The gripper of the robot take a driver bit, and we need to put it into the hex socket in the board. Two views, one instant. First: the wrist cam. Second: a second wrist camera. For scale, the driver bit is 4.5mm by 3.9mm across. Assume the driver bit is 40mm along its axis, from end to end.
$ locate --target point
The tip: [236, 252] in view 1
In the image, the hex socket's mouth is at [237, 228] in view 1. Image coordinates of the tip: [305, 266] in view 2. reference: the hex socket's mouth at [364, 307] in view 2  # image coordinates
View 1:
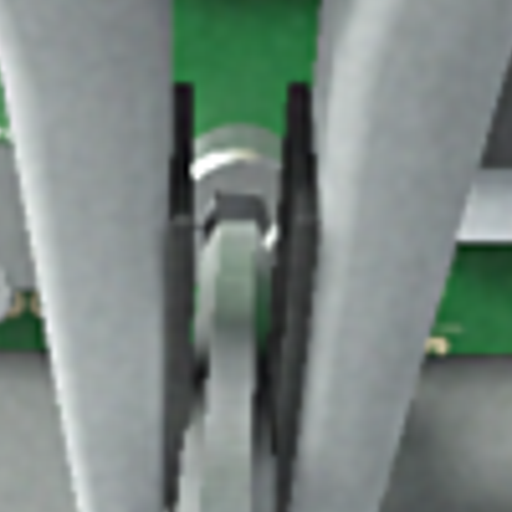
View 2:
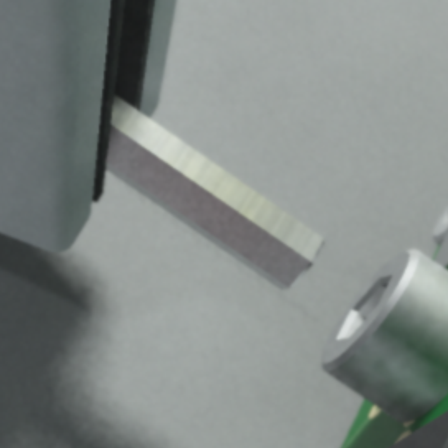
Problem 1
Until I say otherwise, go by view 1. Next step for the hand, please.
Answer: It's lined up and straight, so slide it straight in.
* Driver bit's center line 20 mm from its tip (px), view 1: [230, 385]
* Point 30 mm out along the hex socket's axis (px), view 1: [230, 432]
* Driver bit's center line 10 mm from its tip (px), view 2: [180, 181]
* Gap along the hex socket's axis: 4.7 mm
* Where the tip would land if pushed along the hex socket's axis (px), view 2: [364, 307]
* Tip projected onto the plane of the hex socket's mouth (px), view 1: [237, 227]
